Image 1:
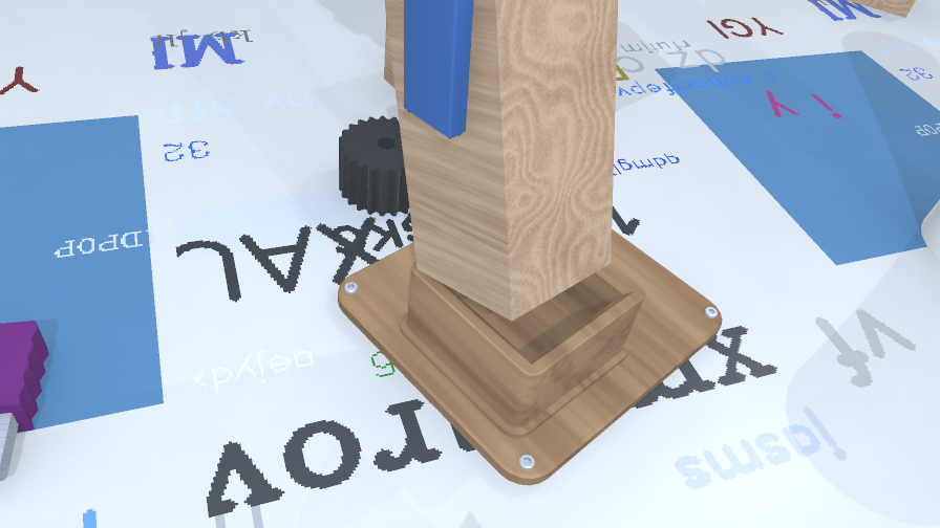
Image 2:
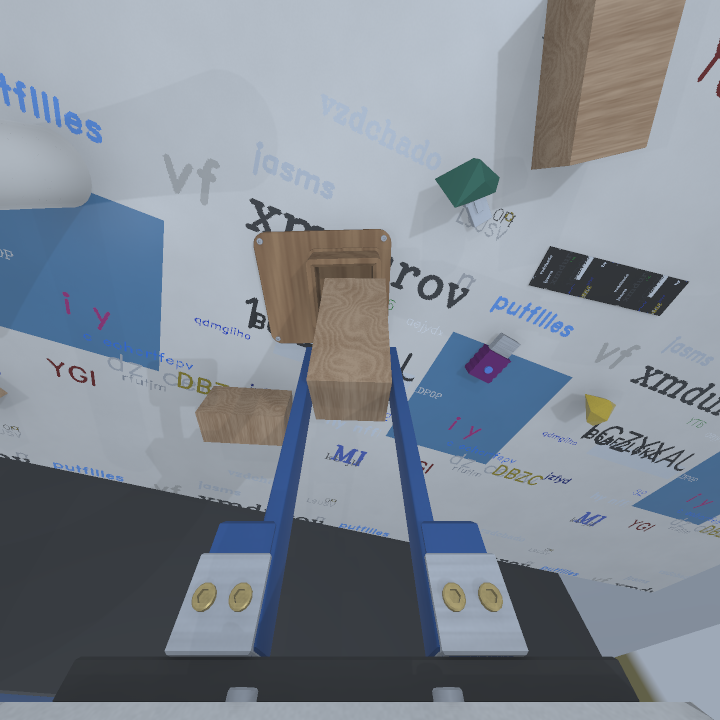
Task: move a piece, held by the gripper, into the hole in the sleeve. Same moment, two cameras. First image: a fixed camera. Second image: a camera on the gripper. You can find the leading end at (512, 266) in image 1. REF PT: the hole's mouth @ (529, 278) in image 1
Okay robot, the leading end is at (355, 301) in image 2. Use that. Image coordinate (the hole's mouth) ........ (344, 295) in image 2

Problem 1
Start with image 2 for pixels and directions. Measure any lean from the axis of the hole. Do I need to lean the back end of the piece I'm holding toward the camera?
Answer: Yes.

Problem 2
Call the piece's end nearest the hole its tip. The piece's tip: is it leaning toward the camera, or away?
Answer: toward

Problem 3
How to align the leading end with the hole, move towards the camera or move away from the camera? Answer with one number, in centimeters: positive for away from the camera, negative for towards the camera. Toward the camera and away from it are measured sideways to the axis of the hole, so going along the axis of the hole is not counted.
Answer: -0.1

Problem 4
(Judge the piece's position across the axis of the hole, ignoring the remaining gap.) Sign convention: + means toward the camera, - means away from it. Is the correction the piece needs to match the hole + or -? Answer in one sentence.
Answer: The correction is +.

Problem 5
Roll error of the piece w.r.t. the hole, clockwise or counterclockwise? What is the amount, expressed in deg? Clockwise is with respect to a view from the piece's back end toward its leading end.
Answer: Clockwise, 1°

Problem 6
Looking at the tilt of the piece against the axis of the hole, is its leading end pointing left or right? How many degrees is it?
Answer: Right, 1°

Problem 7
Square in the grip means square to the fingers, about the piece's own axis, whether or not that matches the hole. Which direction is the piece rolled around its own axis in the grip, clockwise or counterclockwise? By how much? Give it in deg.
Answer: 0°

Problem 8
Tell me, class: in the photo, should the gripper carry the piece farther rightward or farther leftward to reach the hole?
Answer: It should carry it farther leftward.

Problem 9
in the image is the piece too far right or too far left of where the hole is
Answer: too far right

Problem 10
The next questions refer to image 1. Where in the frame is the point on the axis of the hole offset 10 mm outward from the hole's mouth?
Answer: (536, 253)

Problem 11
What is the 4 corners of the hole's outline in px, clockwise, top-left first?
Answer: (433, 267), (528, 215), (625, 289), (531, 355)

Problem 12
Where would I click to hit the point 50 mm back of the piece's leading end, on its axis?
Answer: (503, 79)

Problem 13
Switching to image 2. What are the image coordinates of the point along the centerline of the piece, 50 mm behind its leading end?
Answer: (351, 362)

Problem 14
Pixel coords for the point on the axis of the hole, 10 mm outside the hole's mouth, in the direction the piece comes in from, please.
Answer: (344, 301)

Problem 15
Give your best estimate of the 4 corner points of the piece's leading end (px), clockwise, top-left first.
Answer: (324, 277), (385, 278), (381, 322), (329, 321)

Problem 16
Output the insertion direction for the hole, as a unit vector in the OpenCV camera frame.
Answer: [0.00, -0.51, 0.86]

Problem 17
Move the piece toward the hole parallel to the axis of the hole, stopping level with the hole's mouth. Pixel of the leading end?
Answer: (355, 297)

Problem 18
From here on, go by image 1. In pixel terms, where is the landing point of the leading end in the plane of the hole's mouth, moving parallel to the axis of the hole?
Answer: (508, 286)
